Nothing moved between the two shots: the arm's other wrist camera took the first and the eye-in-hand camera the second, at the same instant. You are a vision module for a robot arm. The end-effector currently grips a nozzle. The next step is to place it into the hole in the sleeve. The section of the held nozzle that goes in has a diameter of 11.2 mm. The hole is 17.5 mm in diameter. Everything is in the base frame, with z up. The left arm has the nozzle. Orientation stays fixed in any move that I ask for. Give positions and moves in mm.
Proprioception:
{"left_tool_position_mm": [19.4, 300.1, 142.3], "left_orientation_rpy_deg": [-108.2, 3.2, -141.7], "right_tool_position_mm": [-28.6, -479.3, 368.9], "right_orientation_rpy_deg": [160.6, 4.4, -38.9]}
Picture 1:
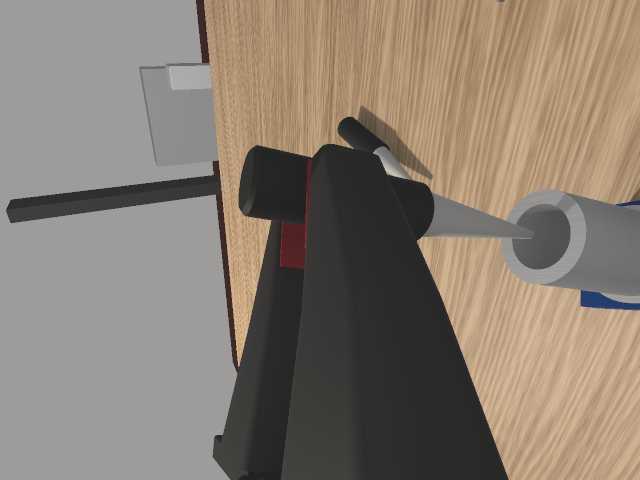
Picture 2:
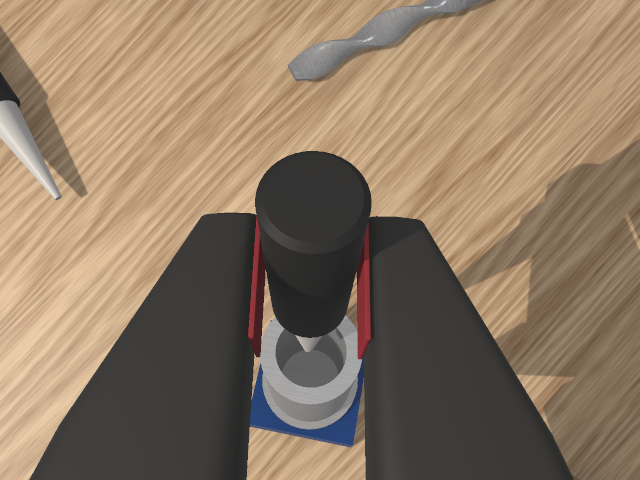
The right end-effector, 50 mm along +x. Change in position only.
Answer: [50.0, 0.0, 0.0]
